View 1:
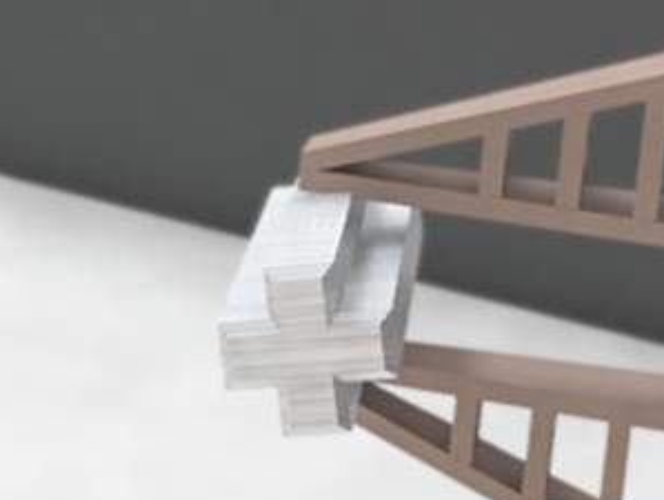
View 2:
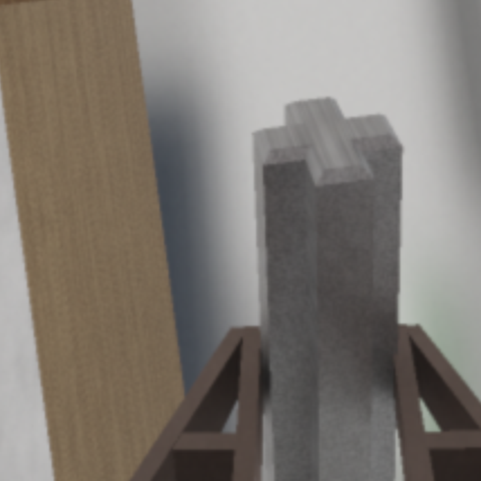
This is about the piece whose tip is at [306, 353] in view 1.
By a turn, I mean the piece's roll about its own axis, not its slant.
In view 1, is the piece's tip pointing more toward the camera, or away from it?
Toward
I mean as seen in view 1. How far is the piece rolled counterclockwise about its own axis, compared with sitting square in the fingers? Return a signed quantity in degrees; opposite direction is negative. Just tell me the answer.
+12
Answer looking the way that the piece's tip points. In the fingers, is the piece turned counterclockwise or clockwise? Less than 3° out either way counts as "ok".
Clockwise
